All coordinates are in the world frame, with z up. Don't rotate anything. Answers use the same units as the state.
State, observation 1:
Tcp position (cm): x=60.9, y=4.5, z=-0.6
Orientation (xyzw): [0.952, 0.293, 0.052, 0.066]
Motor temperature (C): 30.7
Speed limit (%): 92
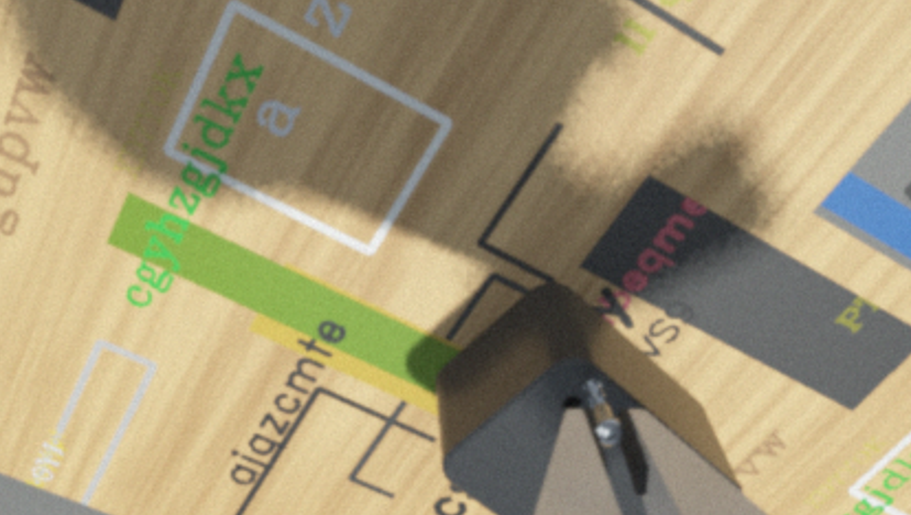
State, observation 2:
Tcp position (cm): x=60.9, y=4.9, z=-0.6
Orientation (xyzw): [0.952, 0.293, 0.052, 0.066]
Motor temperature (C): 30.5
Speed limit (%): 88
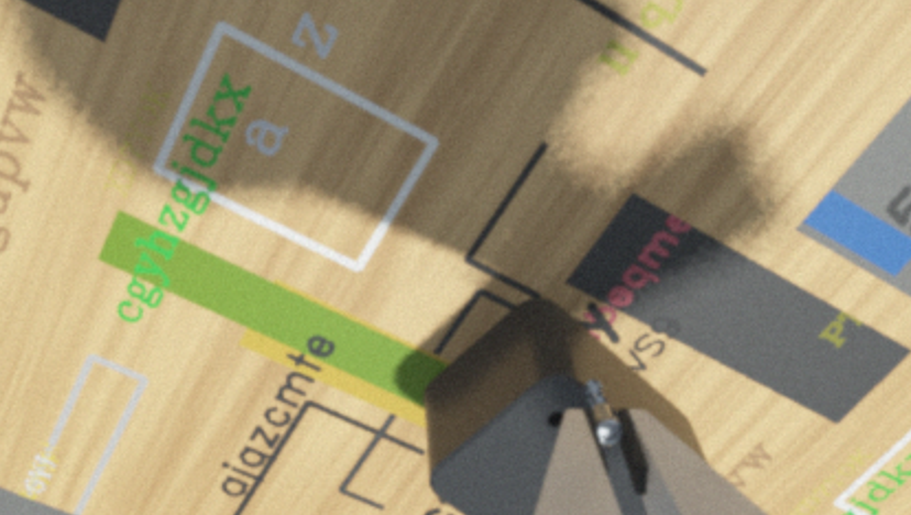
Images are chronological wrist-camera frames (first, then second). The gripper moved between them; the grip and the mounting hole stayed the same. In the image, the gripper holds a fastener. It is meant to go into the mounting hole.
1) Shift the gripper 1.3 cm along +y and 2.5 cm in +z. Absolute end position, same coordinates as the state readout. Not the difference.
x=60.9, y=6.2, z=1.9

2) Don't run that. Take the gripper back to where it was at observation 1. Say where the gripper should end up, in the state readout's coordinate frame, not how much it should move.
x=60.9, y=4.5, z=-0.6
